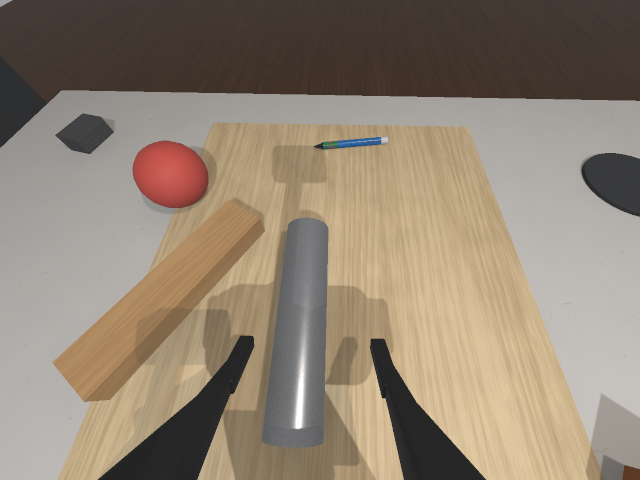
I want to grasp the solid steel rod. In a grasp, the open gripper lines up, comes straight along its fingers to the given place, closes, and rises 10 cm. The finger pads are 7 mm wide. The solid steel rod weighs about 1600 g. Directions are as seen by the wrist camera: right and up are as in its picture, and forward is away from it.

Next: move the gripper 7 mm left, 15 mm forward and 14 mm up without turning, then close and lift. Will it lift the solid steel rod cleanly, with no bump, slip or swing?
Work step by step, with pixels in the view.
Open fingertips: (250, 314) and (357, 317)
Their height above the table: 33 mm
Way in: clear.
The fingers overlap it by 12 mm from their tips.
They meet a corner or a slope.
That's too steep for friction to hold.
Answer: No.

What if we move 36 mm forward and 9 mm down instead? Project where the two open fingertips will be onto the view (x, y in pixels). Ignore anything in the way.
(265, 334) and (361, 337)

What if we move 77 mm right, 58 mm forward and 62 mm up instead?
(354, 249) and (441, 250)
